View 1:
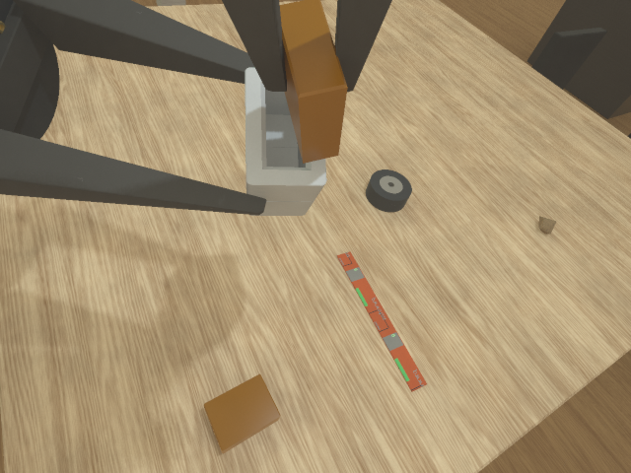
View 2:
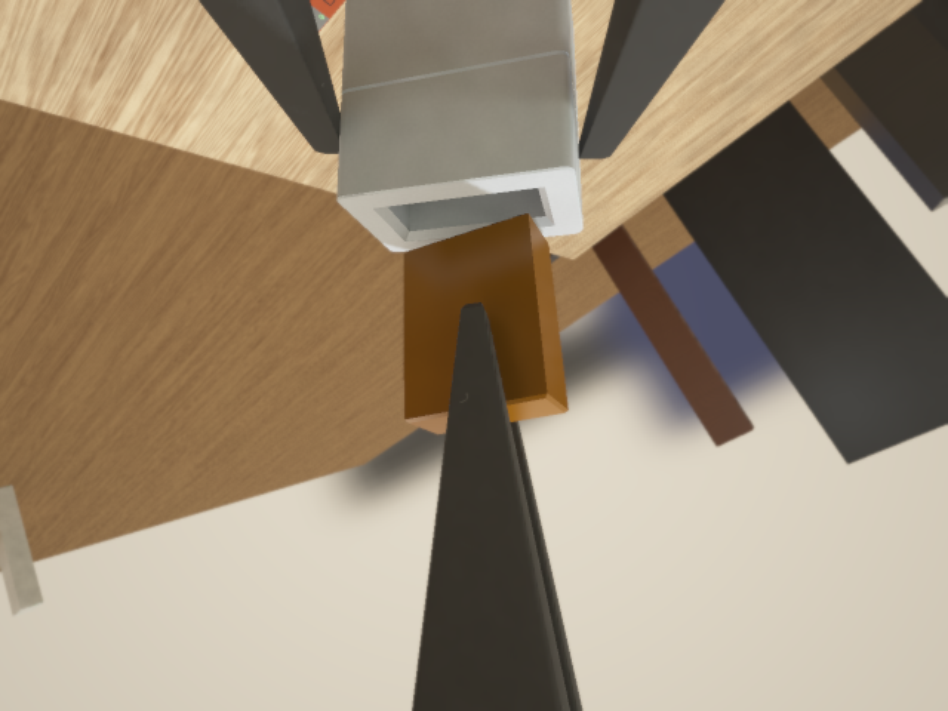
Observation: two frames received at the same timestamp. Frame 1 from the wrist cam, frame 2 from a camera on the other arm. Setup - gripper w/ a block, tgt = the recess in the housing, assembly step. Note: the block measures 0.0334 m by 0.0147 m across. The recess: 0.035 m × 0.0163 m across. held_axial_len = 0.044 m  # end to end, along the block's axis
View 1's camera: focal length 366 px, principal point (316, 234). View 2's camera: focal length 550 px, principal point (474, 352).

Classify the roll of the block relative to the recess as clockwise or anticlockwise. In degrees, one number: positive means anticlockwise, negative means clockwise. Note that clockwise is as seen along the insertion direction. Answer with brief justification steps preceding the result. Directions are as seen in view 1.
Across its leading end, its midline runs from (295, 127) to (326, 121)
Matched to the recess, that would run from (295, 125) to (326, 123)
So it's rolled about 11° anticlockwise
Answer: 11

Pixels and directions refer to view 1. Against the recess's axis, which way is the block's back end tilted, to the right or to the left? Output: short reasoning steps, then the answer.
Leading end at (310, 124)
30 mm back along its center line: (309, 76)
If it were straight, that would be at (325, 83)
The difference has a component of 16.8 px to the left
At about 3.0 px/mm, that's 16.8 / 3.0 = 5.6 mm
Its back end leans asin(5.6 / 30) = 11° that way, so its leading end points to the right
Answer: Left

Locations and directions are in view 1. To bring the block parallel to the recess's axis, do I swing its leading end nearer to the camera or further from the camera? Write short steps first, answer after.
Leading end at (310, 124)
30 mm back along its center line: (309, 76)
If it were straight, that would be at (325, 83)
The difference has a component of 3.1 px further from the camera
At about 2.66 px/mm, that's 3.1 / 2.66 = 1.2 mm
Its back end leans asin(1.2 / 30) = 2° that way, so its leading end points nearer to the camera
Answer: Further

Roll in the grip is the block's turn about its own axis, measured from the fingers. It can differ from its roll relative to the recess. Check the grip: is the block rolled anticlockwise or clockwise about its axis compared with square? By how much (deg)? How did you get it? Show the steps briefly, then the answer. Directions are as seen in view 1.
Across its leading end, its midline runs from (295, 127) to (326, 121)
Square in the fingers, that would run from (295, 124) to (326, 124)
So it's rolled about 15° anticlockwise
Answer: 15° anticlockwise
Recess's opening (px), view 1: (285, 125)
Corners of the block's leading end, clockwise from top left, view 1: (286, 95), (317, 88), (336, 155), (304, 162)
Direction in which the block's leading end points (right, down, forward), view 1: [0.00, 0.25, 0.97]
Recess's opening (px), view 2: (467, 217)
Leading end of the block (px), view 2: (475, 246)
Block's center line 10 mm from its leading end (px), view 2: (478, 281)
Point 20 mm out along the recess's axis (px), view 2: (467, 299)
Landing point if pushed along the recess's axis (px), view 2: (475, 234)
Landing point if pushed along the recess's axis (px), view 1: (309, 127)

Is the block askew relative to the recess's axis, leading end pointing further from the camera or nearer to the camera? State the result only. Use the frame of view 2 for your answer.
Further

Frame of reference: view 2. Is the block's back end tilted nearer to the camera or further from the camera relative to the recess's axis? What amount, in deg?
11° nearer
